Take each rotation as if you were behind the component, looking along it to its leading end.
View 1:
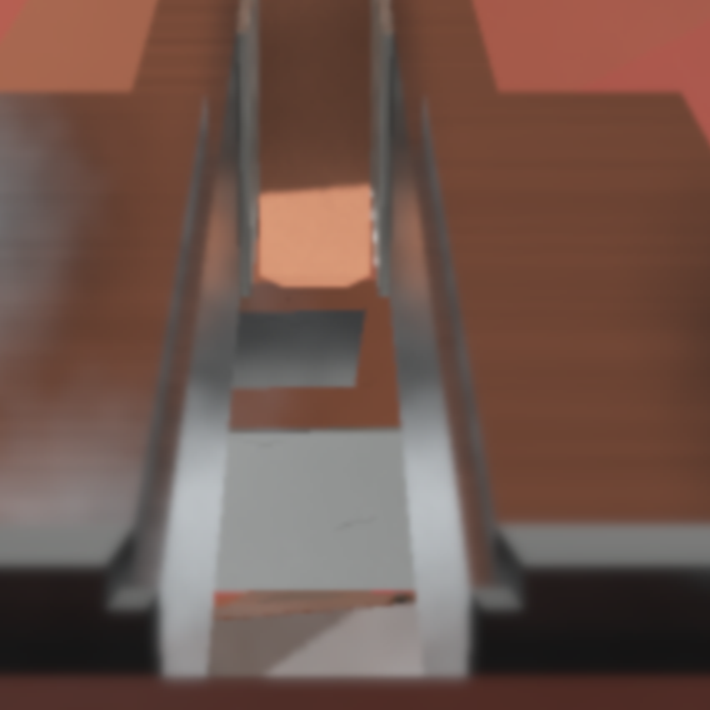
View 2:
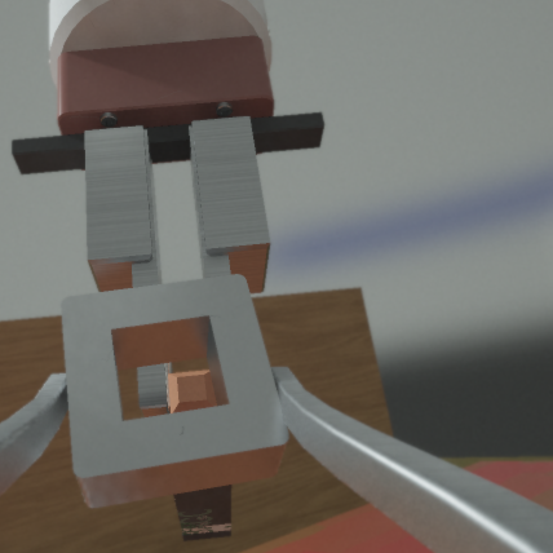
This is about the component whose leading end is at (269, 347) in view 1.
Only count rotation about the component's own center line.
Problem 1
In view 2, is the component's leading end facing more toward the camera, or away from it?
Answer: away
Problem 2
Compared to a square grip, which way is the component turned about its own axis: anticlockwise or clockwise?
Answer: anticlockwise
